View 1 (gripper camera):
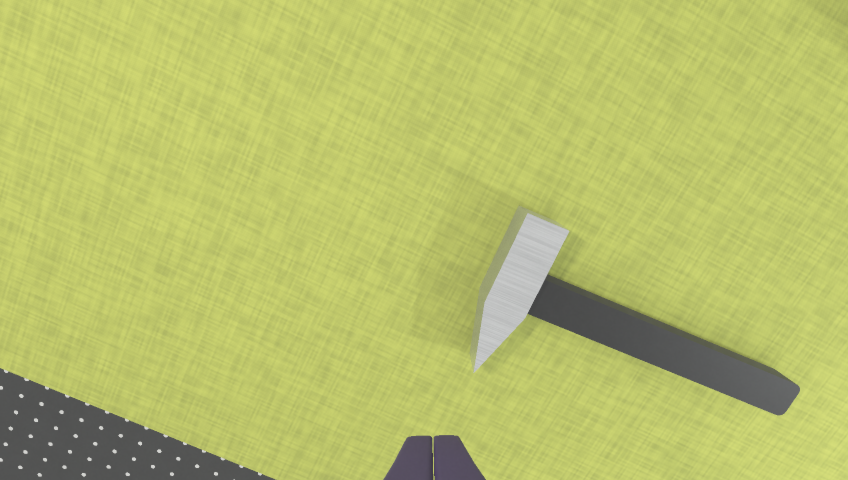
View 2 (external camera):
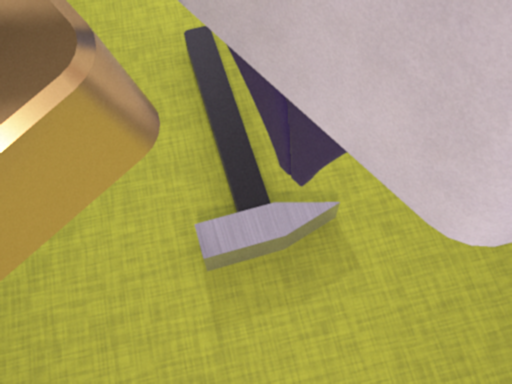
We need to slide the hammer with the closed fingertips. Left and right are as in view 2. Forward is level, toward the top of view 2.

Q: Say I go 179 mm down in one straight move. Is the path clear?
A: Yes.
